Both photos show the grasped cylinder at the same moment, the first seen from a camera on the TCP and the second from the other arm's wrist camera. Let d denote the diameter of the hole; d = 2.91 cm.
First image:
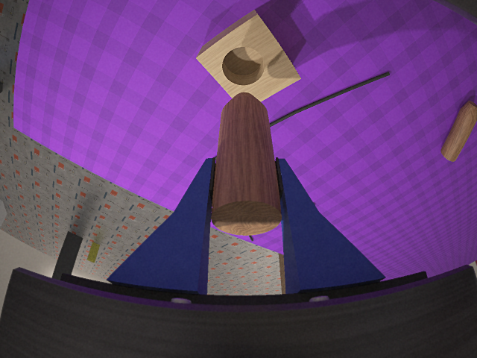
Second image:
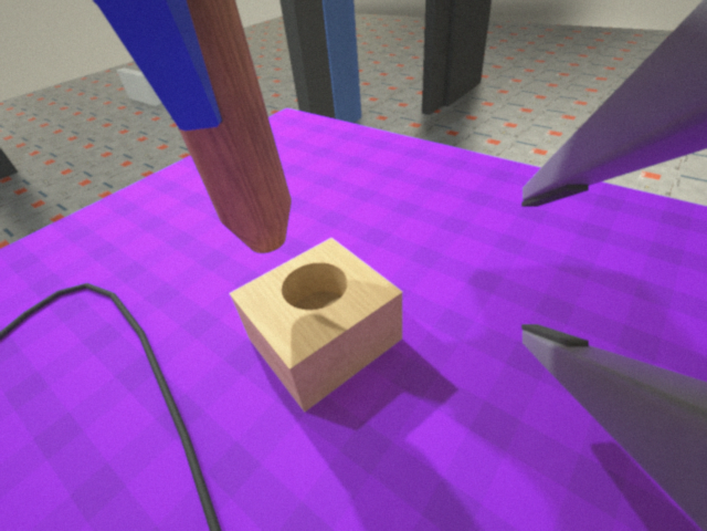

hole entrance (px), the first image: (243, 66)
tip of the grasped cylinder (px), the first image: (244, 102)
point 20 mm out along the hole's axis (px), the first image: (243, 77)
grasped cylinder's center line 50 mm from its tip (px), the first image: (245, 159)
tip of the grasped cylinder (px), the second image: (268, 241)
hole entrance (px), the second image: (314, 284)
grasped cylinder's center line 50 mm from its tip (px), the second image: (222, 114)
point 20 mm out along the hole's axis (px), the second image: (307, 249)
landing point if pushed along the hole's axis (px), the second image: (281, 288)
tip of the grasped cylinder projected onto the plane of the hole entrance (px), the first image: (243, 85)
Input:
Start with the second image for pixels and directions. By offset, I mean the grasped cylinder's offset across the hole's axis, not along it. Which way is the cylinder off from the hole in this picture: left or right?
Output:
left
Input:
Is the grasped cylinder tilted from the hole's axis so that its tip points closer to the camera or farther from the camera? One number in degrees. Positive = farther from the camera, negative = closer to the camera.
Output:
-1
